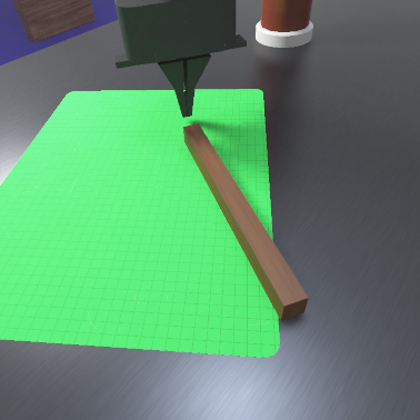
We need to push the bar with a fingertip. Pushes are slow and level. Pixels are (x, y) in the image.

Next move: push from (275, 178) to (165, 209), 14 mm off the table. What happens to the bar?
It slides, and turns counterclockwise by about 30° (seen from above).
